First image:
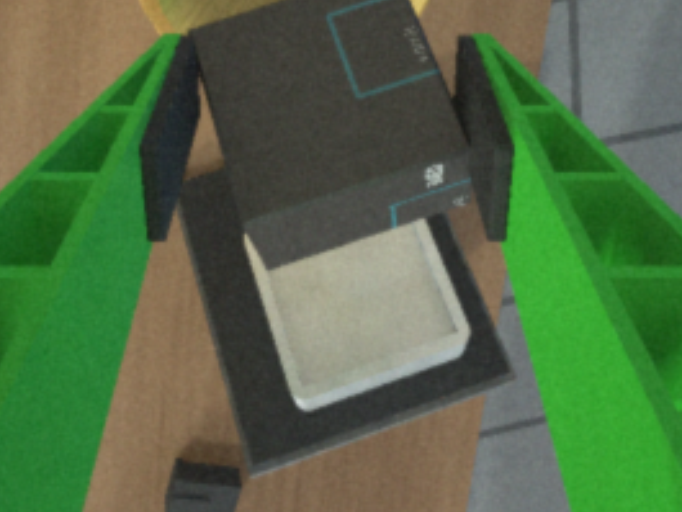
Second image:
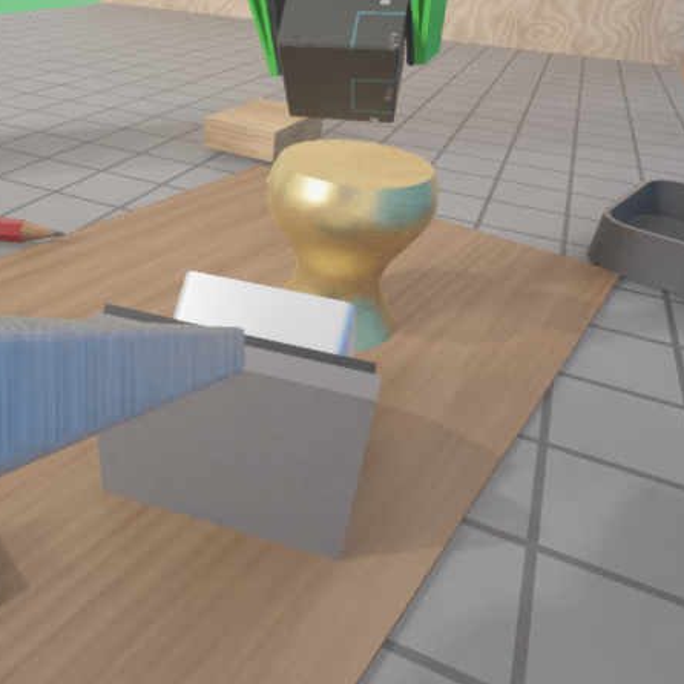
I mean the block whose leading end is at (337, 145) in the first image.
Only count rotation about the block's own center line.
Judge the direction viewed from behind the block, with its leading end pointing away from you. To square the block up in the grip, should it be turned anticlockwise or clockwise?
Clockwise
